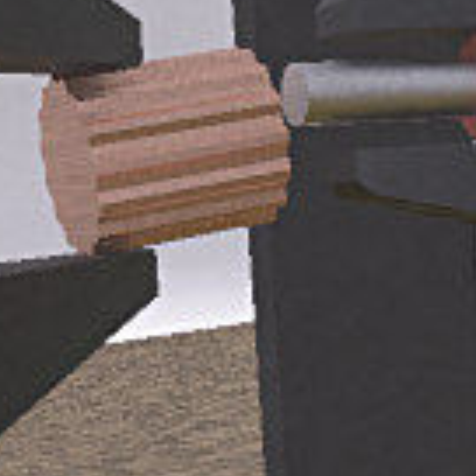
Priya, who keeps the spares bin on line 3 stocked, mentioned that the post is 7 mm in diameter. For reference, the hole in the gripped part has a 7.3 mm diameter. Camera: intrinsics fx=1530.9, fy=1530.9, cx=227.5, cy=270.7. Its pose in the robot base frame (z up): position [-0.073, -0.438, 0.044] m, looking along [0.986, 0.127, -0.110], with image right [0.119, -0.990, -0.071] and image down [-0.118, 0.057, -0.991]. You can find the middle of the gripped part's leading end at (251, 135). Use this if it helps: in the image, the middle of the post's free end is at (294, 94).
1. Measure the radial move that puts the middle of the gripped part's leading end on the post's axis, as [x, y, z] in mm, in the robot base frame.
[-2.0, -1.3, 4.3]
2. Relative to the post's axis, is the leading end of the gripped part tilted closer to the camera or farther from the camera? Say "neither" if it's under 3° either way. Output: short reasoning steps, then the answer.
Leading end at (251, 135)
20 mm back along its center line: (80, 166)
If it were straight, that would be at (79, 144)
The difference has a component of 0.6 px farther from the camera
At about 2.86 px/mm, that's 0.6 / 2.86 = 0.2 mm
Its tail end leans asin(0.2 / 20) = 1° that way, so its leading end points closer to the camera
=> neither
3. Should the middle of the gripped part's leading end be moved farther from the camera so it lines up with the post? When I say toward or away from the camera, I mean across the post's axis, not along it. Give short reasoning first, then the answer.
Leading end at (251, 135), post at (294, 94)
Gap along the axis ≈ 4.3 mm
Pushed straight on, it lands at (286, 133)
Its miss has a component of 9.3 px farther from the camera
Scale that way ≈ 3.87 px/mm
Offset = 9.3 / 3.87 = 2.4 mm
=> No
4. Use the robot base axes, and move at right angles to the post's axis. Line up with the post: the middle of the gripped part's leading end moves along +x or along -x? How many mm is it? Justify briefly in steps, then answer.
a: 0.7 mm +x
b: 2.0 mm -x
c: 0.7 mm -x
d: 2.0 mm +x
Move down in the image ≈ -4.3 mm, along [-0.01, 0.02, -1.00]
Move farther from the camera ≈ -2.4 mm, along [0.87, 0.50, 0.00]
x: -4.3 × -0.01 + -2.4 × 0.87 = -2.0 mm
=> b
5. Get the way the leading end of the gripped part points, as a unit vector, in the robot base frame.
[0.49, -0.87, 0.09]
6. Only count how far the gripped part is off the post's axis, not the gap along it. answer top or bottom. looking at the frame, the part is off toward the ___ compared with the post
bottom
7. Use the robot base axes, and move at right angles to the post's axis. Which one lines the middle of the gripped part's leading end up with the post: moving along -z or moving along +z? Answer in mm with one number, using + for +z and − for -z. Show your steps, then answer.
Move down in the image ≈ -4.3 mm, along [-0.01, 0.02, -1.00]
Move farther from the camera ≈ -2.4 mm, along [0.87, 0.50, 0.00]
z: -4.3 × -1.0 + -2.4 × 0.0 = 4.3 mm
=> +4.3
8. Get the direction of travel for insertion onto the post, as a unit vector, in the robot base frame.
[0.50, -0.87, -0.03]
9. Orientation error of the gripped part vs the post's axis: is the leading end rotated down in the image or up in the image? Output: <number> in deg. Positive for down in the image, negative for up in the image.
-7
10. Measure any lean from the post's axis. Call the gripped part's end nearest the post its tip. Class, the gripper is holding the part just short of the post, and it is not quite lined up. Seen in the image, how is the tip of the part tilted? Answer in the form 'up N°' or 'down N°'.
up 7°
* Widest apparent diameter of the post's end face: 63 px
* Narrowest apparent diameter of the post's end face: 27 px
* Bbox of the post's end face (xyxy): [281, 63, 308, 126]
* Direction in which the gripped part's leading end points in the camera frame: [0.91, -0.19, 0.36]
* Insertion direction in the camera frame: [0.92, -0.08, 0.39]
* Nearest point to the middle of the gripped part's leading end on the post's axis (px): (258, 96)
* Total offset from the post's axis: 4.9 mm
